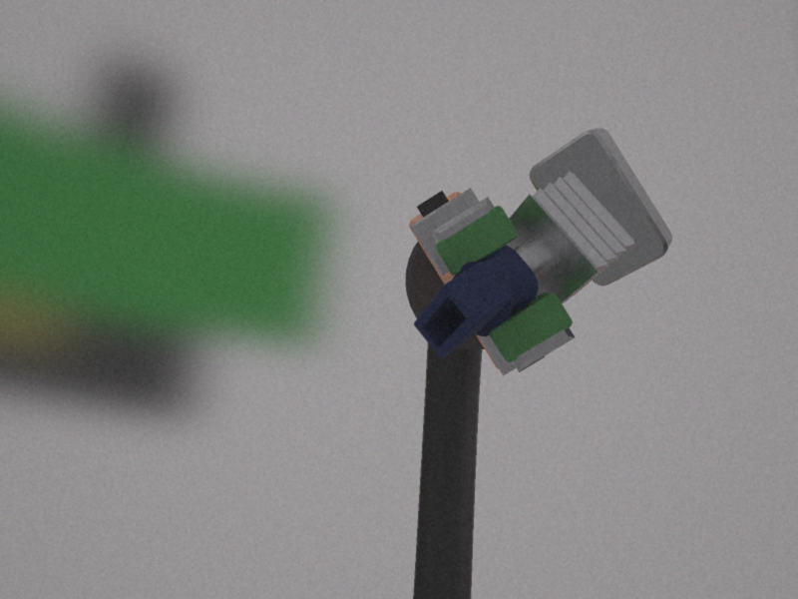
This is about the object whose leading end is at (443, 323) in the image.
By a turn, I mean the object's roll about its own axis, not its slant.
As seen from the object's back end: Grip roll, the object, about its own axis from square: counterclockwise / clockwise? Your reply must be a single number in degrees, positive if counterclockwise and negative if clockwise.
-13
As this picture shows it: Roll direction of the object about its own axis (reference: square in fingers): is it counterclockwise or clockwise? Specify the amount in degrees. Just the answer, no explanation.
13° counterclockwise
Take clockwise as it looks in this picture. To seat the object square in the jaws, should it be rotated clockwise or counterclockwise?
clockwise
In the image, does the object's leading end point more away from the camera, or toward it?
toward
